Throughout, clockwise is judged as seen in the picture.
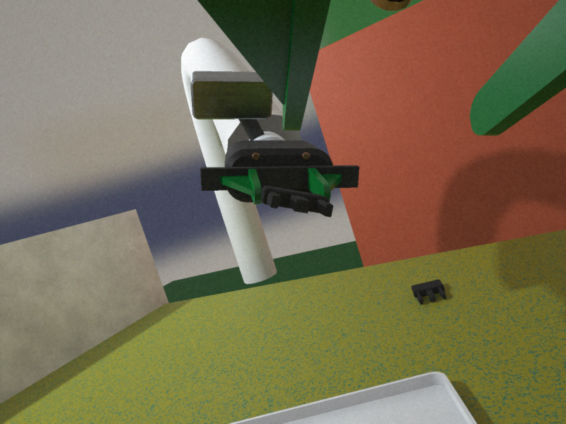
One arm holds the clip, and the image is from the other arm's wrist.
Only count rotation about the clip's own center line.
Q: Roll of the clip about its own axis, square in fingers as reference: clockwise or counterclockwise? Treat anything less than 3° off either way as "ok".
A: clockwise
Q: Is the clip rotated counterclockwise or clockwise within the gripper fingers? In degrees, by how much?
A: clockwise, 10.5°
